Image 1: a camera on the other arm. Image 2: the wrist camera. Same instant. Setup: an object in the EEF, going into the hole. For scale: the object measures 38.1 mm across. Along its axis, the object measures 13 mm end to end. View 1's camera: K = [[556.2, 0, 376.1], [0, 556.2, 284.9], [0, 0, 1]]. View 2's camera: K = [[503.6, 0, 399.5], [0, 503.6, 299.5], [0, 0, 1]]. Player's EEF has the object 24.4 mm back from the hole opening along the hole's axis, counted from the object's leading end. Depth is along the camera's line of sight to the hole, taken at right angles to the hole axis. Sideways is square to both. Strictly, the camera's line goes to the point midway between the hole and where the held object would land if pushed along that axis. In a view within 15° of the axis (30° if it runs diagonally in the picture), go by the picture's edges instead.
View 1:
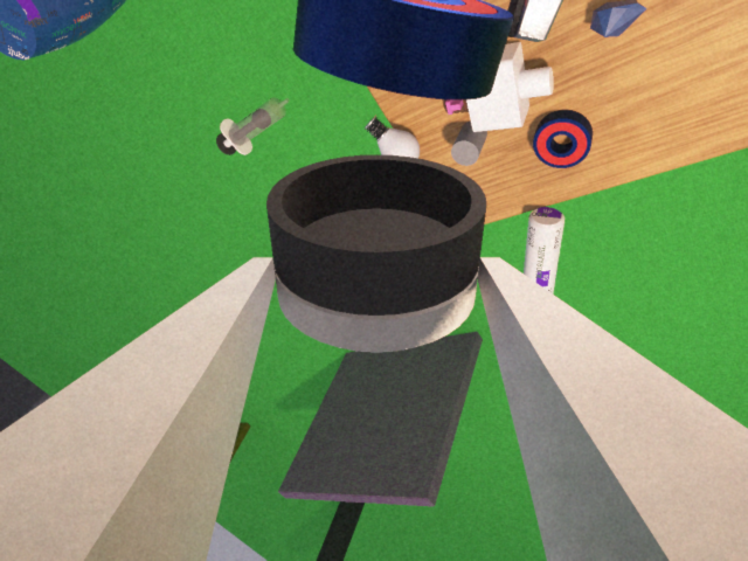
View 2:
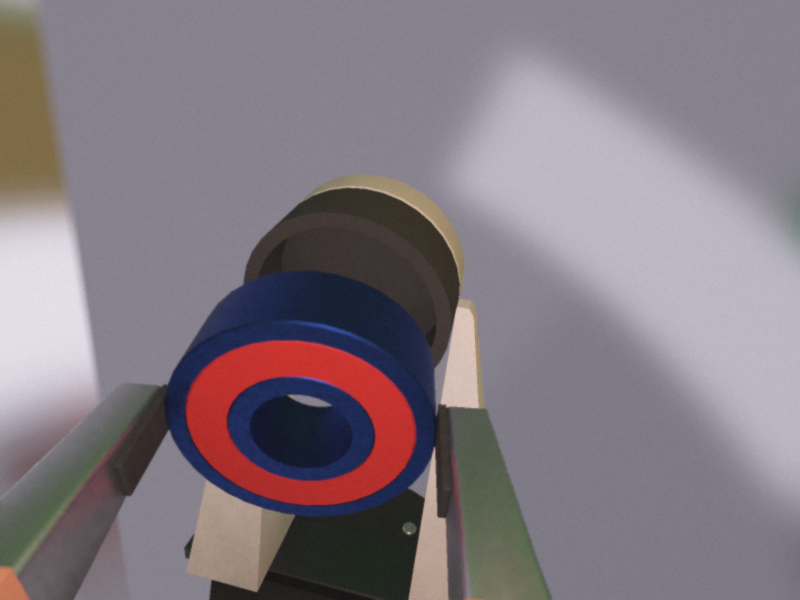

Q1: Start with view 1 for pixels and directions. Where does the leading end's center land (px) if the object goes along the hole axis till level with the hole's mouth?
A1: (391, 185)
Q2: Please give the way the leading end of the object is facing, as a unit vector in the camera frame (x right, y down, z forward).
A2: [-0.19, 0.82, 0.55]
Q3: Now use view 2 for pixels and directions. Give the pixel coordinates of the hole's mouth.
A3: (344, 314)
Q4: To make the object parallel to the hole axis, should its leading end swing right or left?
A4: right
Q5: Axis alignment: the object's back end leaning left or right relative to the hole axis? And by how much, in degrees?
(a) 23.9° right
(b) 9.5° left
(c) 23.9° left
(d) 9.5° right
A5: d
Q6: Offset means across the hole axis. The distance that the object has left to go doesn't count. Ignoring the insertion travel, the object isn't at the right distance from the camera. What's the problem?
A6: It's too close to the camera.
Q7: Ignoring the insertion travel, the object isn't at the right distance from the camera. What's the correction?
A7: Move it farther from the camera.
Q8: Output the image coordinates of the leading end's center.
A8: (316, 373)
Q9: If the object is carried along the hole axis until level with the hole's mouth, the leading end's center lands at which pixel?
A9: (359, 296)
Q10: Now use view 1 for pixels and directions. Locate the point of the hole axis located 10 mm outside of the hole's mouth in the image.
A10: (376, 149)
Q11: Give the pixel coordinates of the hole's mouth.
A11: (376, 195)
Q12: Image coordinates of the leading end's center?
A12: (393, 66)
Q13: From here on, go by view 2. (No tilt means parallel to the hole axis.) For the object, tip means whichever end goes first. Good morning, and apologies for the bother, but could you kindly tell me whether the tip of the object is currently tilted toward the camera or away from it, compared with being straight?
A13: Away
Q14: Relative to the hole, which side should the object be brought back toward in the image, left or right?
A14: Left
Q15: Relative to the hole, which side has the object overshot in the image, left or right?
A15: Right
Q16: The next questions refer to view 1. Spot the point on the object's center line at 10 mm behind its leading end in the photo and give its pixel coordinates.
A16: (405, 8)
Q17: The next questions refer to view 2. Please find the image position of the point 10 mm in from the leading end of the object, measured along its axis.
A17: (305, 418)
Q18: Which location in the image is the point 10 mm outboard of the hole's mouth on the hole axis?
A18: (327, 342)
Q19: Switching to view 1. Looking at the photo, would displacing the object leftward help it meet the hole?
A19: Yes
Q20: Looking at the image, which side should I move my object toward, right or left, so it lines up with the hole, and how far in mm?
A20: Left, 3.2 mm
